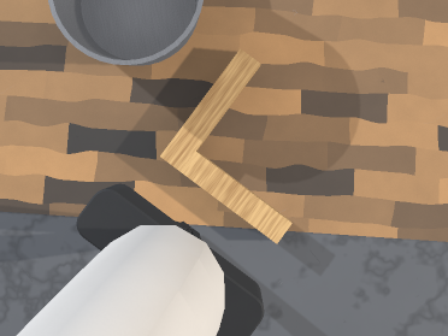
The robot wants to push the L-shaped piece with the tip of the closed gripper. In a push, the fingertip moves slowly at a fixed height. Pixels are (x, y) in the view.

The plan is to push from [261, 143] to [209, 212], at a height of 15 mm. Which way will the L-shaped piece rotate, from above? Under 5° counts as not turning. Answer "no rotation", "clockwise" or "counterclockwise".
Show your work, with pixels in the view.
In the view, it goes mostly down.
The center of mass is at [222, 150].
The push's line passes right of the center of mass.
Pushing down, right of the center of mass, turns it clockwise.
Answer: clockwise
